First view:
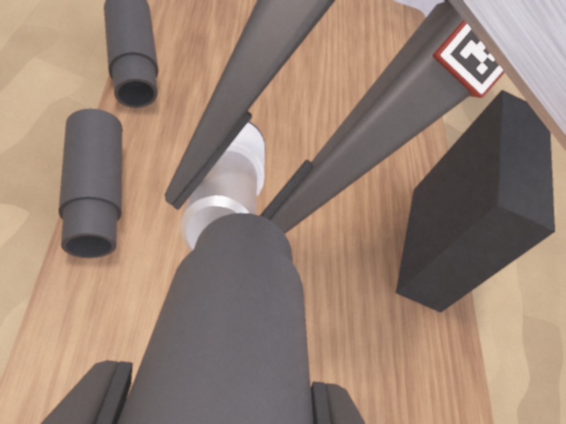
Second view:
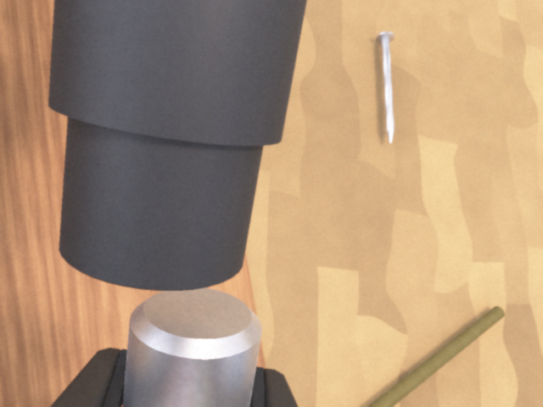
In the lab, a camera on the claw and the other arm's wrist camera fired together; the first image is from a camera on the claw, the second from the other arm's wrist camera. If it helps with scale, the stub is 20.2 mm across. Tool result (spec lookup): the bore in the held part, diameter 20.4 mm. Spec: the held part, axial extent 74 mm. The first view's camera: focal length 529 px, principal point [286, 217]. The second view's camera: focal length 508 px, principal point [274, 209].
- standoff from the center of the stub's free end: 10 mm
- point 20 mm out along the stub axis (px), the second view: [214, 184]
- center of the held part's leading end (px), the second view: [155, 251]
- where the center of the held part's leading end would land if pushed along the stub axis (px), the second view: [149, 316]
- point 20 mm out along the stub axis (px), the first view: [209, 270]
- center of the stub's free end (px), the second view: [198, 310]
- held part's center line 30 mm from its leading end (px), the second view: [182, 28]
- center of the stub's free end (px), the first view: [217, 233]
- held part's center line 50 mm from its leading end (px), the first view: [222, 396]
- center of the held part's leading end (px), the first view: [243, 257]
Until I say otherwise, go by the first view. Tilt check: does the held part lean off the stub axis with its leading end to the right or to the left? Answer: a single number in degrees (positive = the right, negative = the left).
+1
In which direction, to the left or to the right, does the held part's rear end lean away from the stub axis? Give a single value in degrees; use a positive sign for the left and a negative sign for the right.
+1
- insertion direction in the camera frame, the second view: [-0.15, 0.95, 0.27]
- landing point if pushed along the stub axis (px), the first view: [244, 239]
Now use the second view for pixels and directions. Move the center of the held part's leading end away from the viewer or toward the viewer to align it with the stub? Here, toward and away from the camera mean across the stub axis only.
away
